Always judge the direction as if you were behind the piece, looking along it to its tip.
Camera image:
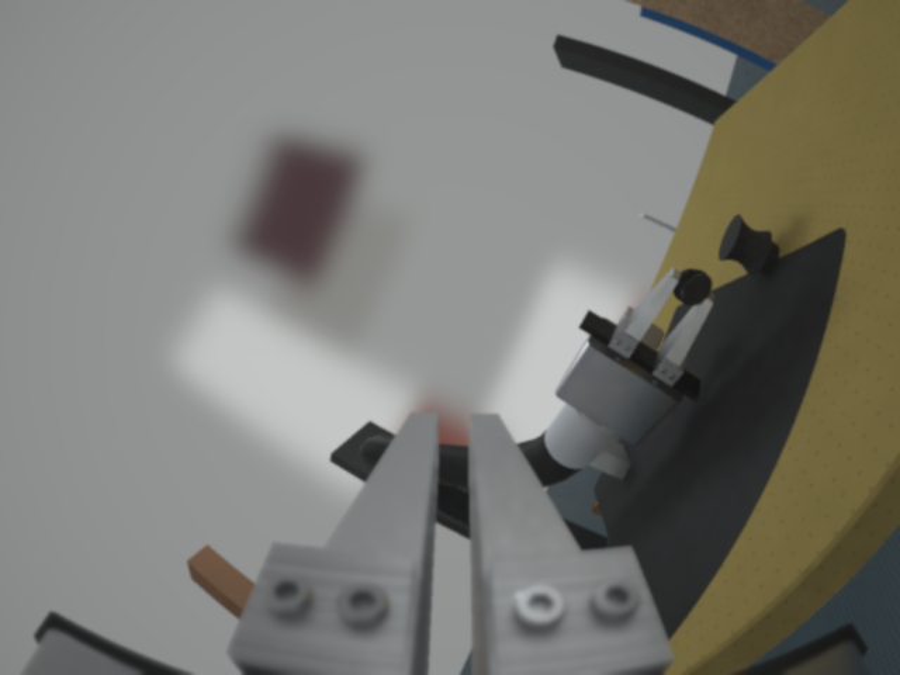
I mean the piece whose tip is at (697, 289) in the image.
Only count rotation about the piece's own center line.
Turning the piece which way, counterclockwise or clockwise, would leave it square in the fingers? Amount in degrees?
20° clockwise
